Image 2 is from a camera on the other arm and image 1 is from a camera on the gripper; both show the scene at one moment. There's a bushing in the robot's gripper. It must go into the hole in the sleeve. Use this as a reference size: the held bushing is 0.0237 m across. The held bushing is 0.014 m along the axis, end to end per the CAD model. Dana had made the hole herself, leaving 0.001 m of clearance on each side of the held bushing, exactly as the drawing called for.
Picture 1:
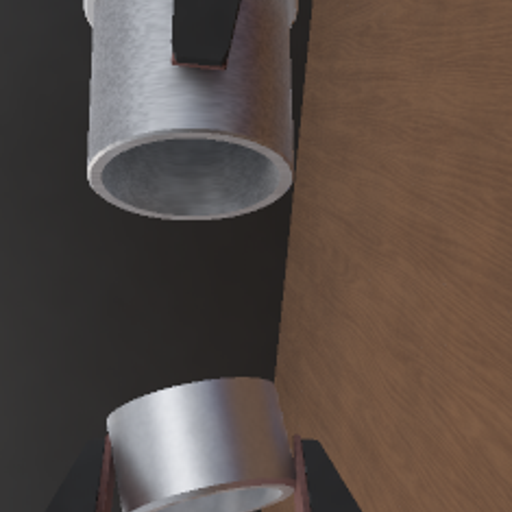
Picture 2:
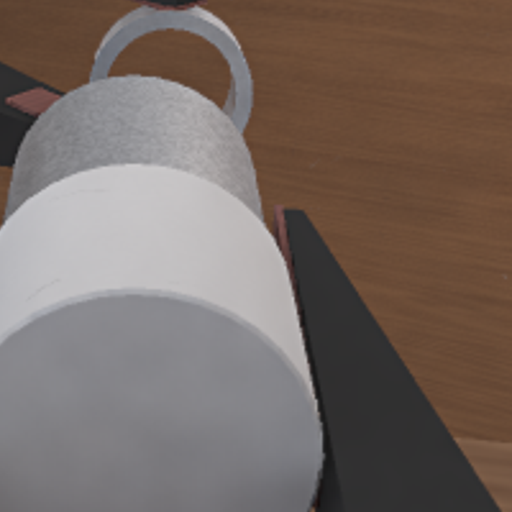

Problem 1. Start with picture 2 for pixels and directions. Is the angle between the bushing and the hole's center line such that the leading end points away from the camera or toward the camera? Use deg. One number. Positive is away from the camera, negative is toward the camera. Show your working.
Leading end at (170, 93)
10 mm back along its center line: (169, 82)
If it were straight, that would be at (168, 69)
The difference has a component of 12.4 px away from the camera
At about 6.23 px/mm, that's 12.4 / 6.23 = 2.0 mm
Its back end leans asin(2.0 / 10) = 12° that way, so its leading end points toward the camera
Answer: -12
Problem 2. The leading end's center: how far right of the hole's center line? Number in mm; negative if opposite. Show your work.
Leading end at (170, 93), hole at (133, 188)
Gap along the axis ≈ 31.9 mm
Pushed straight in, it lands at (176, 190)
Its miss has a component of 43.1 px right
Scale that way ≈ 8.17 px/mm
Offset = 43.1 / 8.17 = 5.3 mm
Answer: 5.3
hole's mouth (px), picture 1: (190, 179)
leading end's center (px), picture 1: (191, 406)
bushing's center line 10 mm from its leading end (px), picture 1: (206, 477)
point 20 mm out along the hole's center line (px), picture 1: (190, 311)
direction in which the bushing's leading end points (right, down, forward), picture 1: [-0.20, -0.90, 0.39]
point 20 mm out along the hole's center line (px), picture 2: (133, 124)
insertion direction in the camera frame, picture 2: [0.00, 0.27, -0.96]
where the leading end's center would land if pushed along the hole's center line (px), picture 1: (192, 195)
